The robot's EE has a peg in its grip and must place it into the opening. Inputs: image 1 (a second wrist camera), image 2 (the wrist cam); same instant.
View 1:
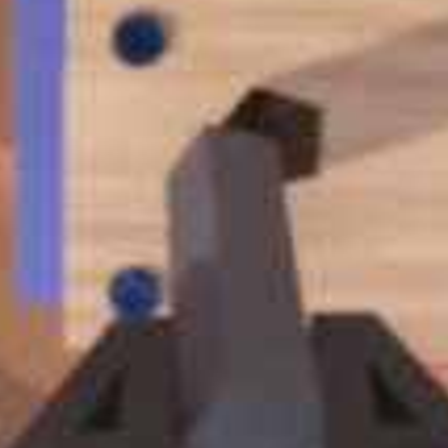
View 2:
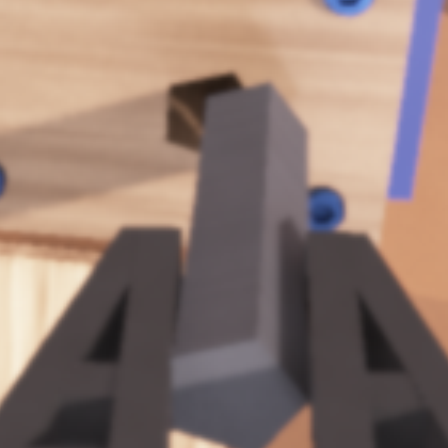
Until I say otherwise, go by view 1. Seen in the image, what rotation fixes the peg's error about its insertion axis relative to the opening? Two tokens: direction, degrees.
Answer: clockwise 4
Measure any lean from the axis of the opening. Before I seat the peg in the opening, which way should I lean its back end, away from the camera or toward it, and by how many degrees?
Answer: Toward the camera, by 3 degrees.
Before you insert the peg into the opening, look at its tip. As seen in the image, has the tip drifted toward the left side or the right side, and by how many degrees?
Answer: The left side, 2 degrees
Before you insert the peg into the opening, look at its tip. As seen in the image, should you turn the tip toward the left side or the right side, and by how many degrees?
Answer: The right side, 2 degrees
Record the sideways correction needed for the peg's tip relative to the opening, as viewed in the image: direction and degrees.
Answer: Right, 2°
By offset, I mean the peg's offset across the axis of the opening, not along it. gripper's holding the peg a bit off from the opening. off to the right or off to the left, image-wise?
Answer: to the left
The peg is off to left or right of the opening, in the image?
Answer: Left
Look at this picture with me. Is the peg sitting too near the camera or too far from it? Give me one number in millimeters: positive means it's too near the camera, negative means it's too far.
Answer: -1.1 mm
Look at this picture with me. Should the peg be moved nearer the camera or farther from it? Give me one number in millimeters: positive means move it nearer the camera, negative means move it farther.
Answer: +1.1 mm
